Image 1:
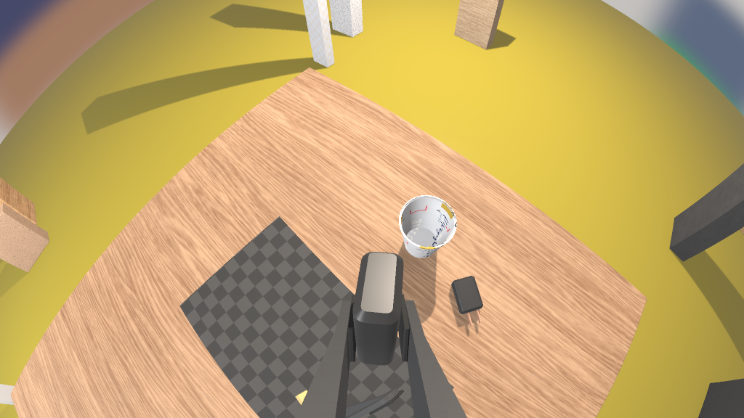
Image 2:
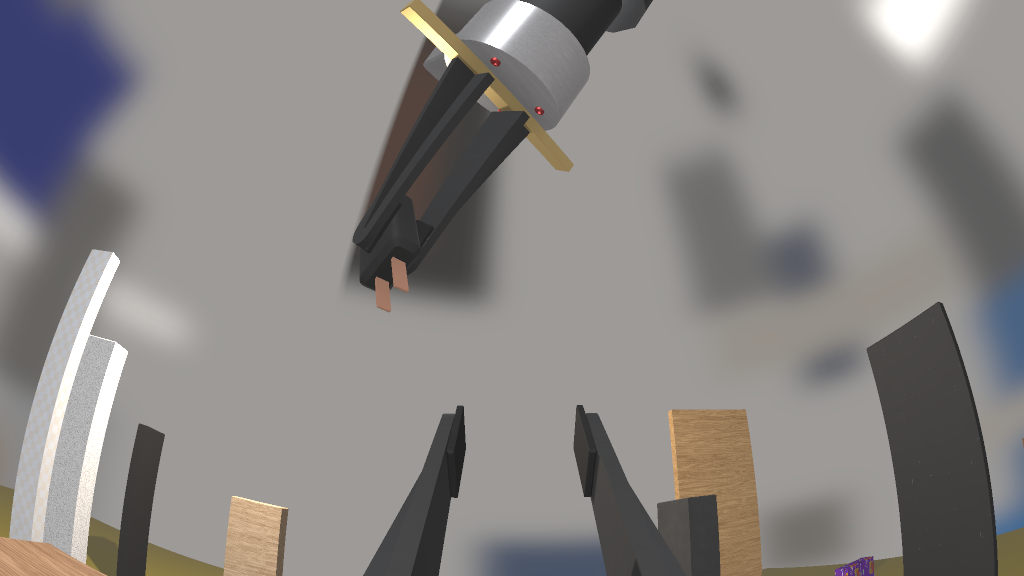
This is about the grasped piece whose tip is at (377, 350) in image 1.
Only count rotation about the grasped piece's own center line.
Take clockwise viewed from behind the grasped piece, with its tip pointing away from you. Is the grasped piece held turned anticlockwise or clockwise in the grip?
clockwise
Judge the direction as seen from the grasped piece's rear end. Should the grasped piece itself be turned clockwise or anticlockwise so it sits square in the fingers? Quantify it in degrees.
anticlockwise, 6°
